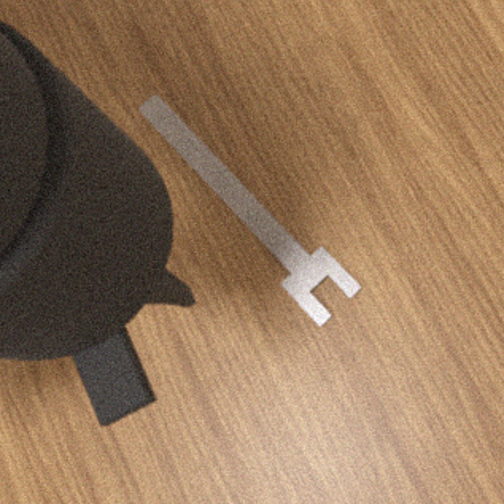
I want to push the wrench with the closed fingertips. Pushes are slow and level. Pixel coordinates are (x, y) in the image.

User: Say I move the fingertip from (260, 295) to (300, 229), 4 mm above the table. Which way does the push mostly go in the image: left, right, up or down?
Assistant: up

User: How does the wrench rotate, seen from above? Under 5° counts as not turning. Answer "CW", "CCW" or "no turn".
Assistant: CCW
